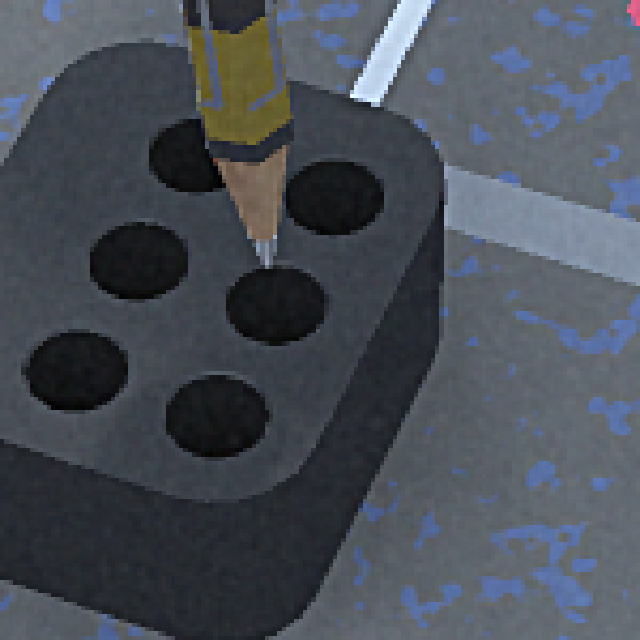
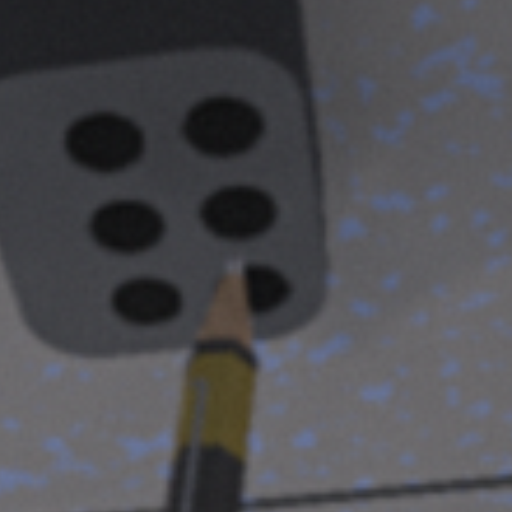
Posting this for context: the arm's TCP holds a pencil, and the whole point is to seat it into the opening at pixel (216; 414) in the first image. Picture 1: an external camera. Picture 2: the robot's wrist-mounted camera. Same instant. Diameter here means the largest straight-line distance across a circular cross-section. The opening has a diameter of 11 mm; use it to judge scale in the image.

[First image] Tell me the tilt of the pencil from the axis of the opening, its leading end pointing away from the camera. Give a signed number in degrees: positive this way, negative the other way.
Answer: -4.2
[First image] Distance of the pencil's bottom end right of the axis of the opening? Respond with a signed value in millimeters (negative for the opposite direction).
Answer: 6.1
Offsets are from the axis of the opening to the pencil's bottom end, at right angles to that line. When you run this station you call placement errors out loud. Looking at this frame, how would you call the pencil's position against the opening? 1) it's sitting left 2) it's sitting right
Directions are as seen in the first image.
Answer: 2
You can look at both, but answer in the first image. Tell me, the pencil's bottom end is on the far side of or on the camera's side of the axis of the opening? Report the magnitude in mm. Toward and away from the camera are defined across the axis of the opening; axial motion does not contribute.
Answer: Far side, 14.4 mm
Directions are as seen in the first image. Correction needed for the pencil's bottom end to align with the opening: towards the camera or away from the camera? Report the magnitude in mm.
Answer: Towards, 14.4 mm
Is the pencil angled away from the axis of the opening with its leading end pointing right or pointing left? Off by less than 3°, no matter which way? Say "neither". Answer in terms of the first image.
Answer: Right
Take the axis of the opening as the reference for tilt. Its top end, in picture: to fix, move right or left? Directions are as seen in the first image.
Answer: right
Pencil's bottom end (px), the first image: (267, 263)
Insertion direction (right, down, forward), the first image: [0.03, 0.56, 0.83]
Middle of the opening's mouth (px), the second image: (253, 291)
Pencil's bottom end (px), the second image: (236, 255)
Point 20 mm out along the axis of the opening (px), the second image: (255, 393)
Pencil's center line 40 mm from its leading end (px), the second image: (206, 478)
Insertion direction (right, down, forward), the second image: [0.04, -0.82, 0.58]
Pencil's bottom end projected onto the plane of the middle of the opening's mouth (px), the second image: (235, 218)
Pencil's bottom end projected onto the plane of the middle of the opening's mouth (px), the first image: (269, 306)
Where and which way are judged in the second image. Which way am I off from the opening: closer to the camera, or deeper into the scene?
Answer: Closer to the camera.
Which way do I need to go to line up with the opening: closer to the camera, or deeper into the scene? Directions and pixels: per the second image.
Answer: Deeper into the scene.
